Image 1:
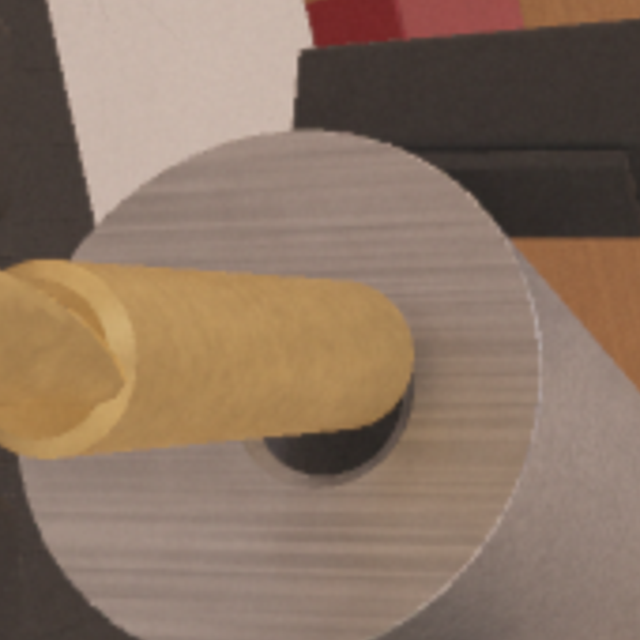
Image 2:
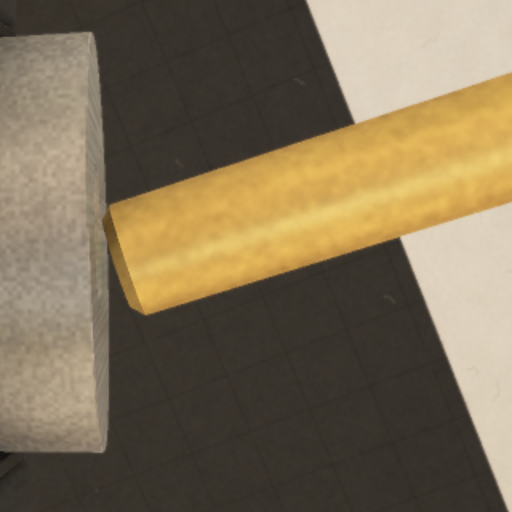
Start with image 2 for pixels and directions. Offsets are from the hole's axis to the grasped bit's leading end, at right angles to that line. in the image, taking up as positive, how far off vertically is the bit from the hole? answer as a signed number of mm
-2.6 mm
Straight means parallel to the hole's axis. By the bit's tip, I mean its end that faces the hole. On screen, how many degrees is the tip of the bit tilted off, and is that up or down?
17°, down
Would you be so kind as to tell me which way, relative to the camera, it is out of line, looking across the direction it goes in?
Toward the camera
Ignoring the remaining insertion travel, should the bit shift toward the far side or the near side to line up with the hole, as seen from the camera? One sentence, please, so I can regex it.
It should shift toward the far side.
